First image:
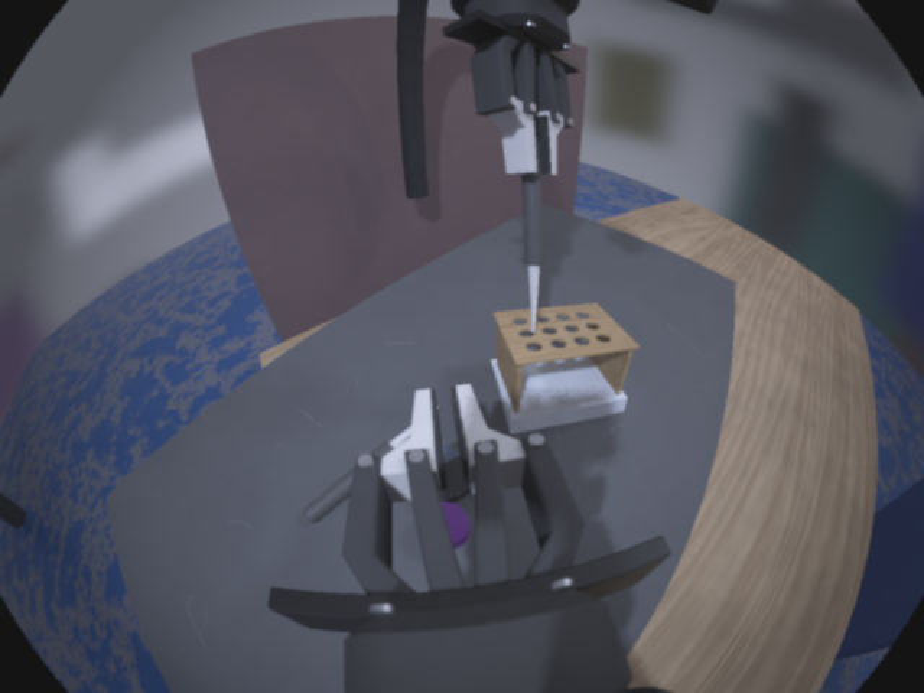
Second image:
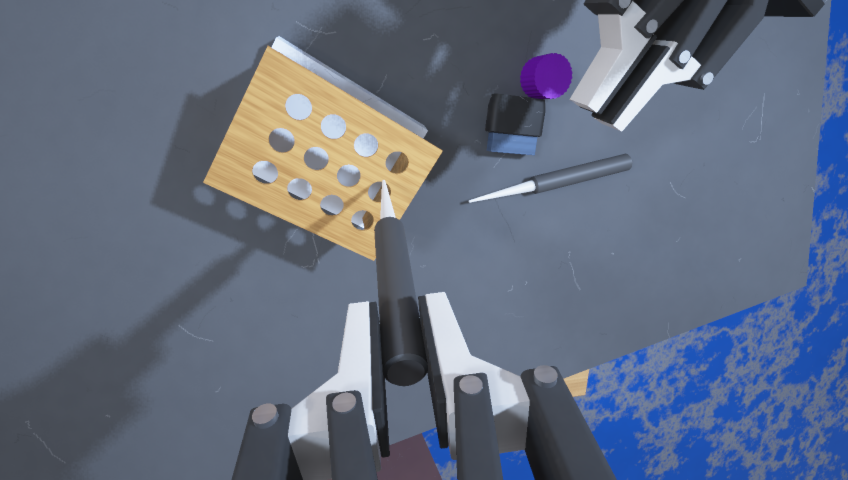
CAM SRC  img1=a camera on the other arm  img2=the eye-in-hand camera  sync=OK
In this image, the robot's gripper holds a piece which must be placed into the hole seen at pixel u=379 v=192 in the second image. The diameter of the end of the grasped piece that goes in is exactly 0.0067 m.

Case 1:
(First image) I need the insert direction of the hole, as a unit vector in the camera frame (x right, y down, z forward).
[0.05, 0.84, 0.55]

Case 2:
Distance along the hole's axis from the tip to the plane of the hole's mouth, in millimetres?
4.2 mm

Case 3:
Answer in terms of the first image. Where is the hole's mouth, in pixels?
(526,332)

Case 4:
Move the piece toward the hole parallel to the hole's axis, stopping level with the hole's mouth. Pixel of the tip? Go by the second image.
(382,178)

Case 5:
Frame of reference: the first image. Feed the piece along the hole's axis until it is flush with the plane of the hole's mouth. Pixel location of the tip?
(532,337)

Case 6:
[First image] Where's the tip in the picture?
(533,331)

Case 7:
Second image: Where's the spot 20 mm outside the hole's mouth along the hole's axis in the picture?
(384,208)

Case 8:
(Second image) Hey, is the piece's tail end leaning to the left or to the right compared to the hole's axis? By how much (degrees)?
left, 6°

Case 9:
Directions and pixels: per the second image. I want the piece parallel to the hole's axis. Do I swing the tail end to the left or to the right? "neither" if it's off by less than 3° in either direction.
right

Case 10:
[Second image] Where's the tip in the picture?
(383,181)

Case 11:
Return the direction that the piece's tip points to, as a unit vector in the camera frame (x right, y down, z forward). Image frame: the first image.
[0.07, 0.90, 0.43]

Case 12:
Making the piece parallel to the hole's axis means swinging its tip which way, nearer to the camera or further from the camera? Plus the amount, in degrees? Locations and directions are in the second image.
further, 5°

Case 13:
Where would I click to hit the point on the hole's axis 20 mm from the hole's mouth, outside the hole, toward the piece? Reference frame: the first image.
(528,304)

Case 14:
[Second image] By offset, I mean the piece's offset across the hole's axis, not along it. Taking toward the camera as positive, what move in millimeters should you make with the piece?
-5.9 mm

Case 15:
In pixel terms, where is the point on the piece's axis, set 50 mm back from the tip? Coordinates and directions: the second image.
(390,240)

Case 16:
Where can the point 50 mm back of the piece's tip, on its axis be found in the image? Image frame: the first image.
(533,250)
